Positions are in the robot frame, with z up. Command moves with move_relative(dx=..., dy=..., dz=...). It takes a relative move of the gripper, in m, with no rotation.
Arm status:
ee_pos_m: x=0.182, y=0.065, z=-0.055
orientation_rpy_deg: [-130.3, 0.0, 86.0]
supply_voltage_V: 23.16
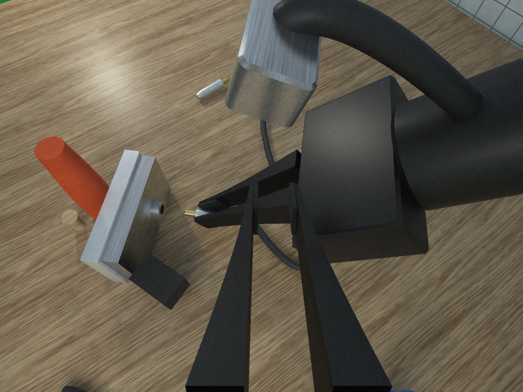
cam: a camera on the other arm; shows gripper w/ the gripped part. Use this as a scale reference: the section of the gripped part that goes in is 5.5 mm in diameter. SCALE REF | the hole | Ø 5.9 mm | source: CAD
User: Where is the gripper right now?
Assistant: x=0.182, y=0.065, z=-0.055
